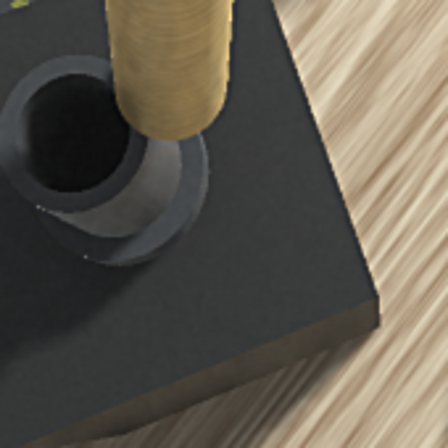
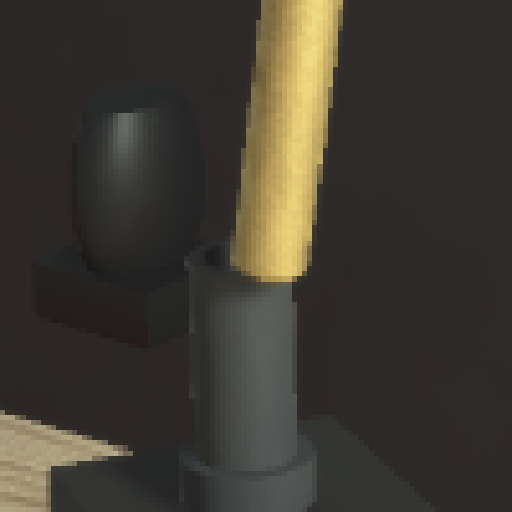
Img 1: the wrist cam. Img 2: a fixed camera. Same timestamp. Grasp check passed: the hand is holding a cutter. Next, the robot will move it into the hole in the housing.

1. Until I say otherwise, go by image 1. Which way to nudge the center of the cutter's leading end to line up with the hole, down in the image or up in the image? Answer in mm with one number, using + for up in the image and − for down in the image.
-3
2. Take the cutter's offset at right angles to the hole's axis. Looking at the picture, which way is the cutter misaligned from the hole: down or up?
Up
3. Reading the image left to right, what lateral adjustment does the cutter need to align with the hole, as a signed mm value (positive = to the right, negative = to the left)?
-8 mm
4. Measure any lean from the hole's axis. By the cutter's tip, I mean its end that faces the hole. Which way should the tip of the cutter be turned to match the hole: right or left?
Right
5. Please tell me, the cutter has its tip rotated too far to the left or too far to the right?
Too far to the left.
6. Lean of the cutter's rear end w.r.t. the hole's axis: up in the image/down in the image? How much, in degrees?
up, 7.9 degrees
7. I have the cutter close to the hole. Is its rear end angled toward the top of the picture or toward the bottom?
Top
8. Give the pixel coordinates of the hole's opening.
(73,132)
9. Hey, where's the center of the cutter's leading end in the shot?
(171,87)
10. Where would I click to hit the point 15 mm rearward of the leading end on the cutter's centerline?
(169,26)
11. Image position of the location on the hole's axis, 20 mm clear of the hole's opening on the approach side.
(27,94)
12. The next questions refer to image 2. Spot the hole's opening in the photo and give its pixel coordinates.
(239,256)
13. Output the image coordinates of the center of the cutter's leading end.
(268,269)
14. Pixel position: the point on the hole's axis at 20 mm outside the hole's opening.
(234,91)
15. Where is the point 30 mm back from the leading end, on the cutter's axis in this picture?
(299,26)
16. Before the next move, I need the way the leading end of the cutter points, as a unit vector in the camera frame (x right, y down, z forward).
[-0.15, 0.88, 0.45]
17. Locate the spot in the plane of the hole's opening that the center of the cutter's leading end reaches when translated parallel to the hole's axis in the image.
(269,279)
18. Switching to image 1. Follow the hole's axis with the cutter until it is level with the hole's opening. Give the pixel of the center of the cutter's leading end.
(172,89)
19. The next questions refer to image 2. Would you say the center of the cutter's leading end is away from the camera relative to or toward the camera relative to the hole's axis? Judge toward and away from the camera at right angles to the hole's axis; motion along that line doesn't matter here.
toward
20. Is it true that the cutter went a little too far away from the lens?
No
